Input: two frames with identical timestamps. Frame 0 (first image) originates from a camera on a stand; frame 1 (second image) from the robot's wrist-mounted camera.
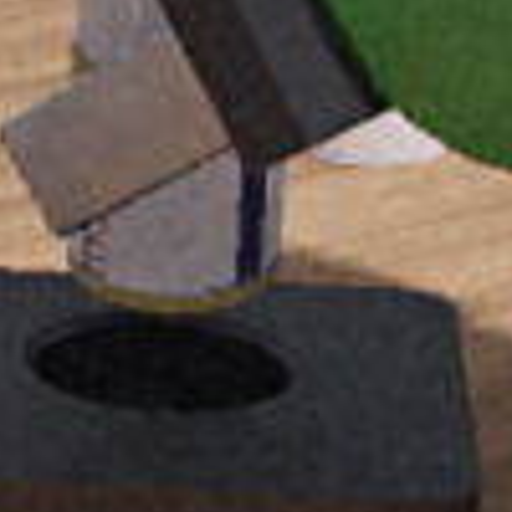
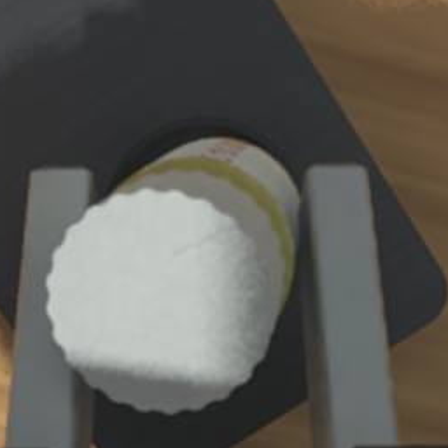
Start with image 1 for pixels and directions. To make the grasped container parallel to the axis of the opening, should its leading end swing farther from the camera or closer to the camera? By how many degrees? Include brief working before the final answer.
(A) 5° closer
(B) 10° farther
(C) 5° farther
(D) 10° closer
If it were straight, the grasped container would be seen about 69° from end-on
It's seen about 59° from end-on
Its rear end leans 69 - 59 = 10° closer to the camera, so its leading end points farther from the camera
=> D
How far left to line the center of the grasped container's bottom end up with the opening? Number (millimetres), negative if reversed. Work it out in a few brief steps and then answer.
Leading end at [171, 273], opening at [161, 359]
Gap along the axis ≈ 8.3 mm
Pushed straight in, it lands at [167, 351]
Its miss has a component of 5.5 px right
Scale that way ≈ 10.27 px/mm
Offset = 5.5 / 10.27 = 0.5 mm
=> 0.5
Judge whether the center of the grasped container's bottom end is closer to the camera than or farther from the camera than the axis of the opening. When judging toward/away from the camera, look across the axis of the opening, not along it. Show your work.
Leading end at [171, 273], opening at [161, 359]
Gap along the axis ≈ 8.3 mm
Pushed straight in, it lands at [167, 351]
Its miss has a component of 8.0 px farther from the camera
Scale that way ≈ 3.78 px/mm
Offset = 8.0 / 3.78 = 2.1 mm
=> farther
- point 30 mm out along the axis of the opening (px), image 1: [178, 67]
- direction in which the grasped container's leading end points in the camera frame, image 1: [0.03, 0.85, 0.53]
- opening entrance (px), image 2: [205, 217]
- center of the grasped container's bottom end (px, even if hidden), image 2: [221, 218]
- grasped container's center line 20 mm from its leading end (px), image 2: [194, 255]
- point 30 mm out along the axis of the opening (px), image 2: [207, 248]
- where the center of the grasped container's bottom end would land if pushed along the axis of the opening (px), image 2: [220, 212]
